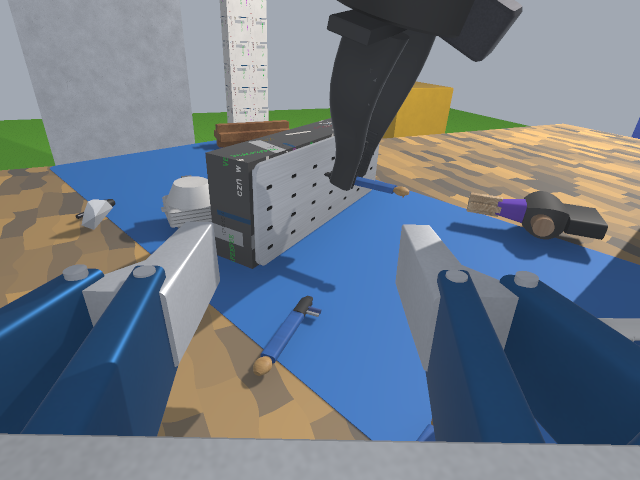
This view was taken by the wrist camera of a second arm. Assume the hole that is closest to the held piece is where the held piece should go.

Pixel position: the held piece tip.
(325, 173)

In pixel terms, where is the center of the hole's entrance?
(315, 166)

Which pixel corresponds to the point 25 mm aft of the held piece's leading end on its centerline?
(356, 181)

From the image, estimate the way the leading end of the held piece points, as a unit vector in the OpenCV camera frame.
[-0.86, -0.27, 0.43]

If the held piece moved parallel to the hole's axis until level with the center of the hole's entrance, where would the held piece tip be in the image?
(313, 170)

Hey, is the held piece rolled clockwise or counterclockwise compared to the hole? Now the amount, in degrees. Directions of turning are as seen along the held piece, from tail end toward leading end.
Hard to tell from this view: somewhere between 4° clockwise and 59° counterclockwise. A closer look or another angle would help.

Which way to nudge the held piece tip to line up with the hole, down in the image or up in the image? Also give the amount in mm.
3.4 mm up

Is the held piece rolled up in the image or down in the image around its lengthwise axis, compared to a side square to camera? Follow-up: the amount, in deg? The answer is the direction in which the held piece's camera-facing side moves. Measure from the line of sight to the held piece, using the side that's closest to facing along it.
Unclear from this view: somewhere between 22° up and 40° down. I'd look again from closer, or from another side.

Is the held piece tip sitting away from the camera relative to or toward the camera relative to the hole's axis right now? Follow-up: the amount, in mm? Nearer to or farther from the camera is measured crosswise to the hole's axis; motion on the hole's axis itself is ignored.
1.7 mm toward

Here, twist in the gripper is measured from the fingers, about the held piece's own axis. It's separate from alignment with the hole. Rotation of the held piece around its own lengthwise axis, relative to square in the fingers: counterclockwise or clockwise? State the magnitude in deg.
Can't tell exactly from this view: somewhere between 30° clockwise and 32° counterclockwise. I'd look again from closer, or from another side.
